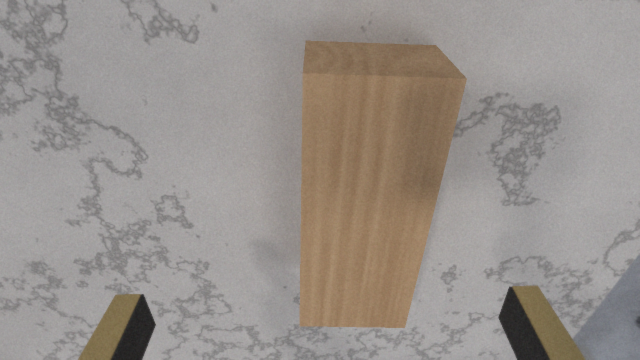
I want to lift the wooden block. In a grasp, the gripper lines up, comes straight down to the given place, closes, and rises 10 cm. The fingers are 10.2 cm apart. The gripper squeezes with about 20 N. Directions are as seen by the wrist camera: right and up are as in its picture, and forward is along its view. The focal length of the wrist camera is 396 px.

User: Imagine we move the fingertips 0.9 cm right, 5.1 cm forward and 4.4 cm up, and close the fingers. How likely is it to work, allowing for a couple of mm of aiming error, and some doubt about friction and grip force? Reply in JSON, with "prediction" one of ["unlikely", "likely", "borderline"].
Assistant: {"prediction": "likely"}

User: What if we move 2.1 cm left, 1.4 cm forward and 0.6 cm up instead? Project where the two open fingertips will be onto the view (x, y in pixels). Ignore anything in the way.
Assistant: (104, 277) and (417, 270)

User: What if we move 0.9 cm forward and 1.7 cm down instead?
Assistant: (162, 355) and (490, 348)

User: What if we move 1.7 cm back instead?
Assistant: (119, 332) and (536, 324)

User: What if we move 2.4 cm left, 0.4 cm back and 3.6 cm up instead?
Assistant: (59, 186) and (424, 177)

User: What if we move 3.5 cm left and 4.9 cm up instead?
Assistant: (29, 139) and (381, 130)

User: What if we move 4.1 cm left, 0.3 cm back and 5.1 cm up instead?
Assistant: (0, 132) and (363, 123)
